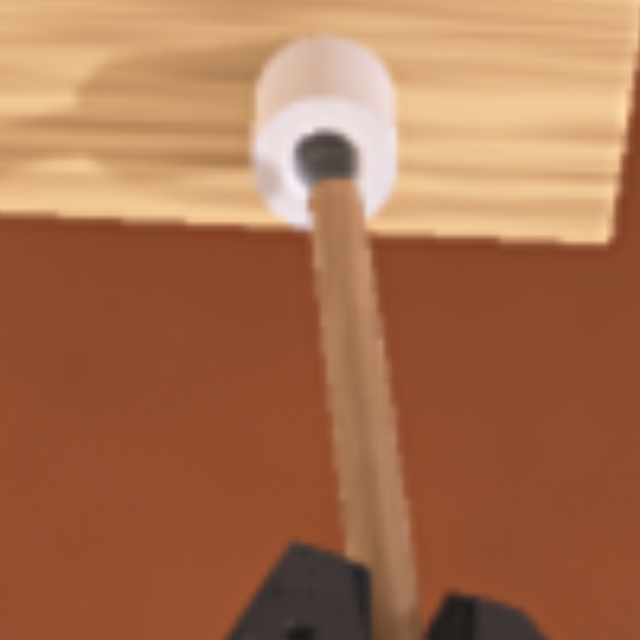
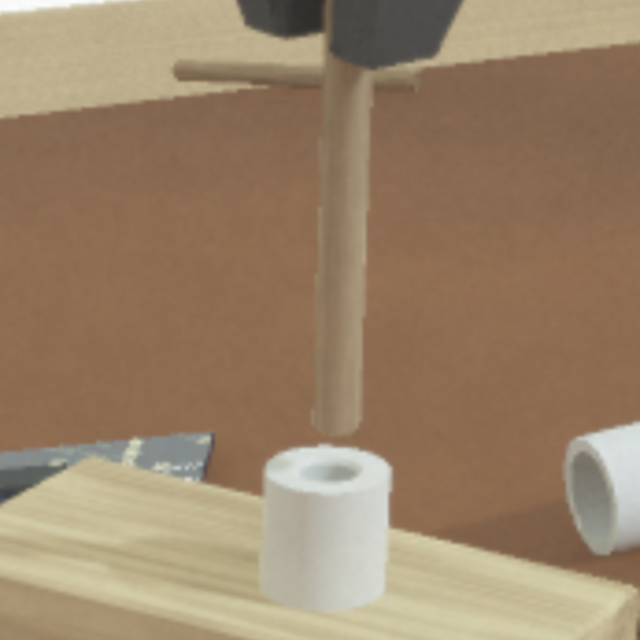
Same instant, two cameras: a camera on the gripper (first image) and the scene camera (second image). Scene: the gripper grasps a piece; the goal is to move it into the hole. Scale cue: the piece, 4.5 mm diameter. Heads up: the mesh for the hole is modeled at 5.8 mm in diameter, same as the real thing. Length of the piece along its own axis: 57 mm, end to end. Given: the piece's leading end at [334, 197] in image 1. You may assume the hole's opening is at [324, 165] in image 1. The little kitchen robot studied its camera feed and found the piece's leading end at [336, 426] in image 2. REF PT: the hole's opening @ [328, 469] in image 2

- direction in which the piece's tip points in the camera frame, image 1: [-0.07, -0.74, 0.67]
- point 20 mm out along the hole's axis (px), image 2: [336, 283]
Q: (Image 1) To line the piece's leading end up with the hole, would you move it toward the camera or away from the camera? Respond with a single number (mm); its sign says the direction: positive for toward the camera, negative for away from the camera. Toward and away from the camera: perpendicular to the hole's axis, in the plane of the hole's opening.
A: 0.4
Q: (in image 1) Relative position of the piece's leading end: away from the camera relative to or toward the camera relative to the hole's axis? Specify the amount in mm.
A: away, 0.4 mm
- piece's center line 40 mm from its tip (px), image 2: [347, 75]
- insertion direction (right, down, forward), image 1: [0.00, -0.60, 0.80]
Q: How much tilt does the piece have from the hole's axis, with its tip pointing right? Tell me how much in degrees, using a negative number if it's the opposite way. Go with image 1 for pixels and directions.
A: -4.3
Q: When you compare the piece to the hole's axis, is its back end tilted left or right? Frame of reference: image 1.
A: right
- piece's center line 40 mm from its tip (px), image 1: [379, 553]
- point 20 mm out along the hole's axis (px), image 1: [324, 282]
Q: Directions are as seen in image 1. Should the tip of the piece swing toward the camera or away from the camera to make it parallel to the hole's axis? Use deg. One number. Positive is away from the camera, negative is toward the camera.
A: 10.7
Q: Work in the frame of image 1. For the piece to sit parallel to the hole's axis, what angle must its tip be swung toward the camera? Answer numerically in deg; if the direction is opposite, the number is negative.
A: -10.7
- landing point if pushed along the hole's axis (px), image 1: [334, 169]
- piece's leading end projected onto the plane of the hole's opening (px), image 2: [334, 472]
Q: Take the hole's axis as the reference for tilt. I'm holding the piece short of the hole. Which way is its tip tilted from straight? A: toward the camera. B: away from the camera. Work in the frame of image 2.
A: B
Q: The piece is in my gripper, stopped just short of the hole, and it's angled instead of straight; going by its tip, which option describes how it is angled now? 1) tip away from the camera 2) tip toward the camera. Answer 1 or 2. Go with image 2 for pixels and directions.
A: 1
